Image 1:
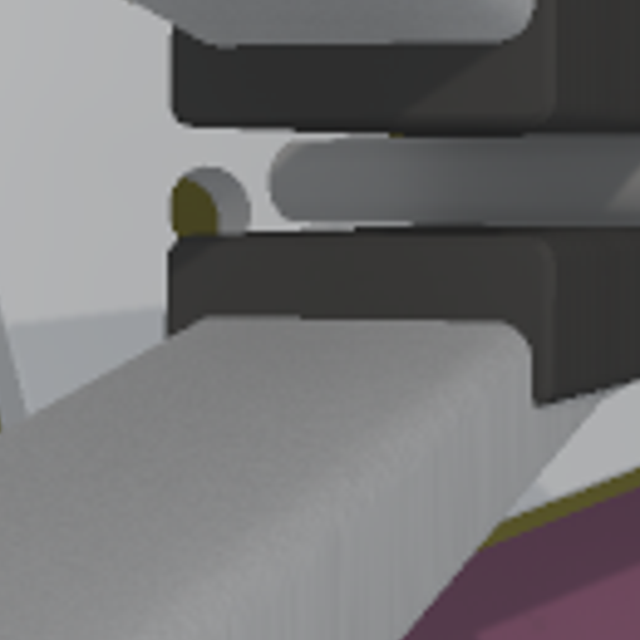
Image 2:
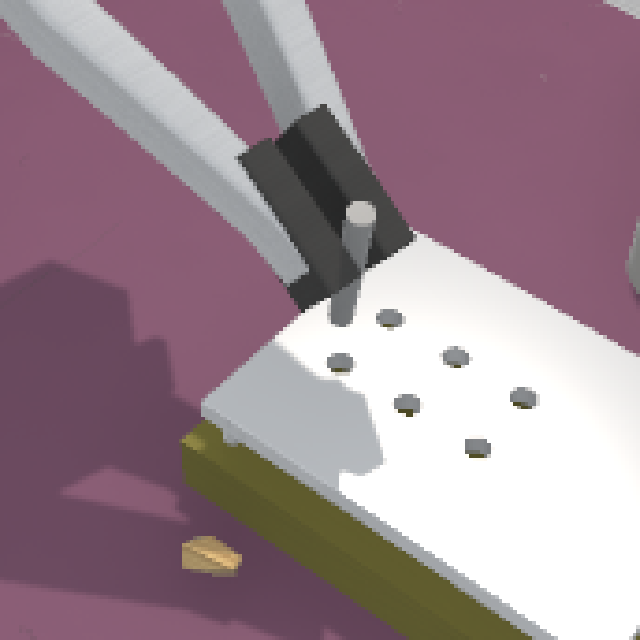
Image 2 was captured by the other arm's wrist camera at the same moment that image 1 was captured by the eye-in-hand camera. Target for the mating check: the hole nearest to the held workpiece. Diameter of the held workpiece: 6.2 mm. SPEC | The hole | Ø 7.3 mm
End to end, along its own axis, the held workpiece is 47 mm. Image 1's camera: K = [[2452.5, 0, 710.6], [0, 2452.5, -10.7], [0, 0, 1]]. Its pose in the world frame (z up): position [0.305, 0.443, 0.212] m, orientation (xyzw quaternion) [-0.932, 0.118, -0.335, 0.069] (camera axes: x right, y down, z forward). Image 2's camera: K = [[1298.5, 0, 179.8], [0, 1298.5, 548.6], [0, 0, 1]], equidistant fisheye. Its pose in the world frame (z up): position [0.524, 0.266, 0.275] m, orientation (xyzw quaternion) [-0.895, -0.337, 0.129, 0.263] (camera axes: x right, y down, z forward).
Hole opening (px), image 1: (210,210)
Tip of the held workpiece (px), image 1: (299,181)
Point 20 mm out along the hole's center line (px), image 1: (332,173)
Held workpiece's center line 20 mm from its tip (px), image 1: (497,181)
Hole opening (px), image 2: (340,363)
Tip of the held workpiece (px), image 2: (341,315)
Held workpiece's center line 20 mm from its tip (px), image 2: (349,275)
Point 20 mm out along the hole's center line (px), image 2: (344,307)
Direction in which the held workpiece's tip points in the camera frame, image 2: [0.02, 0.29, 0.96]
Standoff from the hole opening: 16.6 mm
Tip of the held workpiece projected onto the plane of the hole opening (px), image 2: (338,361)
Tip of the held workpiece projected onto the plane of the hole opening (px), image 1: (200,211)
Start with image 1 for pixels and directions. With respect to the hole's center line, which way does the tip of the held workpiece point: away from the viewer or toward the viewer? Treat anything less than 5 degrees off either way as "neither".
Toward
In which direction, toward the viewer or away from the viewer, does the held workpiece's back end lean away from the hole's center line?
Away
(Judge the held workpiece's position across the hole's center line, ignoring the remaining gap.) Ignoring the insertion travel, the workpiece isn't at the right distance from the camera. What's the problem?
It's too close to the camera.
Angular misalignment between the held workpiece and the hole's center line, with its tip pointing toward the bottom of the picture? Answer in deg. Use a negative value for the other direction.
-12
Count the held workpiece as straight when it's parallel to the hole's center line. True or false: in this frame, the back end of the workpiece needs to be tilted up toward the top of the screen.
True
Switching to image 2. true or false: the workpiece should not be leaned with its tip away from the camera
true
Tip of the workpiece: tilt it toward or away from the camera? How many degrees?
Toward, 17°
